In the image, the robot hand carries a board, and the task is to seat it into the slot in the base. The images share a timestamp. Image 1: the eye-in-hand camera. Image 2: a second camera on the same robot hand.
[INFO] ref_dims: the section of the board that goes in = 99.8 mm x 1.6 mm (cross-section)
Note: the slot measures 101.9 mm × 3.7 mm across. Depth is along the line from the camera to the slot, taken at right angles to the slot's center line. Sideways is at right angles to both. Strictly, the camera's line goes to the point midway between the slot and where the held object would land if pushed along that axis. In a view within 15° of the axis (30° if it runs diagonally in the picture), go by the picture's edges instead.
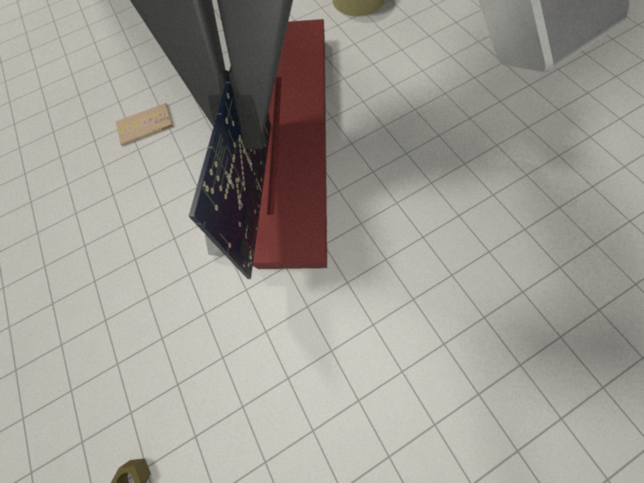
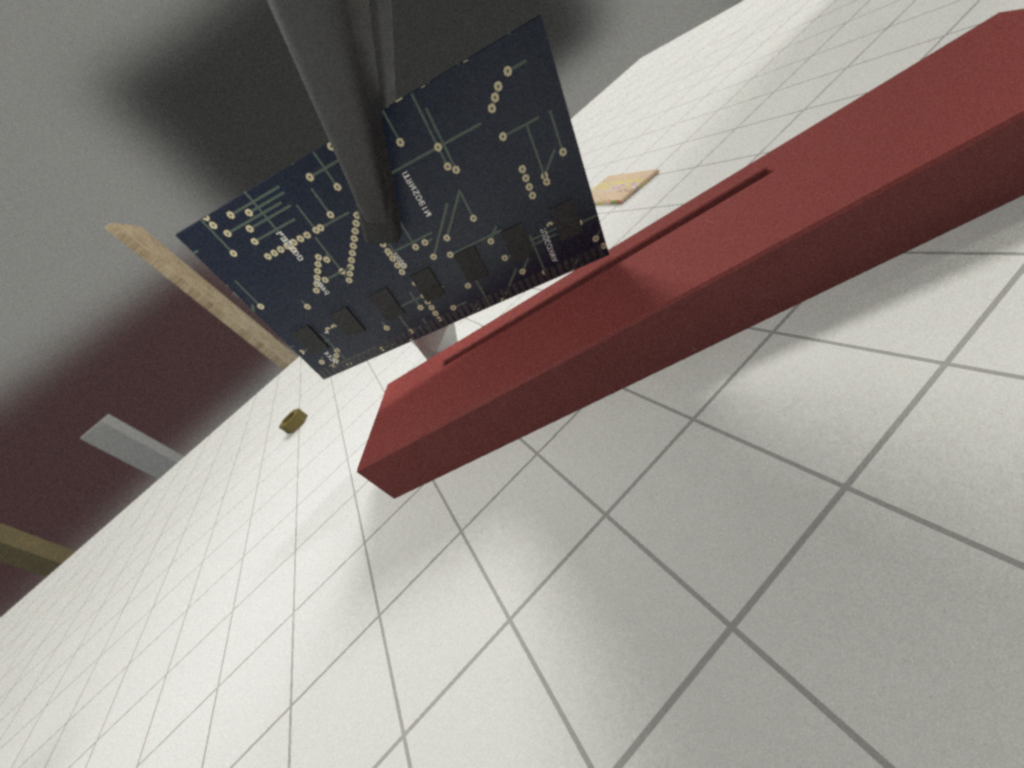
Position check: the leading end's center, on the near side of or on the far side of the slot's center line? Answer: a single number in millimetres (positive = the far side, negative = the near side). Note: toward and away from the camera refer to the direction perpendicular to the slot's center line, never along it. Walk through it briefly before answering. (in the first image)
The first image: leading end at (261, 189), slot at (275, 138)
The second image: leading end at (453, 322), slot at (583, 279)
Let g be the gap along the axis, d the offset away from the first image's camera, and s the offset to the right in the first image
s ≈ -19.0 mm
In the first image it looks -21.6 mm out along the axis: 0.67 g + 0.74 d + 0.06 s = -21.6
In the second image it looks -40.0 mm across the axis (right is positive): 0.93 d + 0.38 s = -40.0
Solving: g = 8.4 mm, d = -35.2 mm
So: -35.2
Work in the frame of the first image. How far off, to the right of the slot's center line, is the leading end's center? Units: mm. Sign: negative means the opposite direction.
-19.0
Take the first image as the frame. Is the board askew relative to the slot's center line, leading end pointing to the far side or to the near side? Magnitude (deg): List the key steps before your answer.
If it were straight, the board would be seen about 34° from end-on
It's seen about 40° from end-on
Its top leans 40 - 34 = 6° to the far side, so its leading end points to the near side
So: 6° to the near side
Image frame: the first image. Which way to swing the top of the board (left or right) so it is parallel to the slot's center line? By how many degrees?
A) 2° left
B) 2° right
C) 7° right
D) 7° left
D
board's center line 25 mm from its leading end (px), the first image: (248, 154)
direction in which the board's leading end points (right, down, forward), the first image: [0.00, 0.43, 0.90]
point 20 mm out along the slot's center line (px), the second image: (549, 217)
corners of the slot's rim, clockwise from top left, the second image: (445, 359), (763, 169), (771, 171), (444, 365)
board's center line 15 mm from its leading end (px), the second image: (427, 281)
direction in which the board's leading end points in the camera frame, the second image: [0.41, 0.68, 0.61]
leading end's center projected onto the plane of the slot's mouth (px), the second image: (470, 342)
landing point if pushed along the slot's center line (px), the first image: (265, 196)
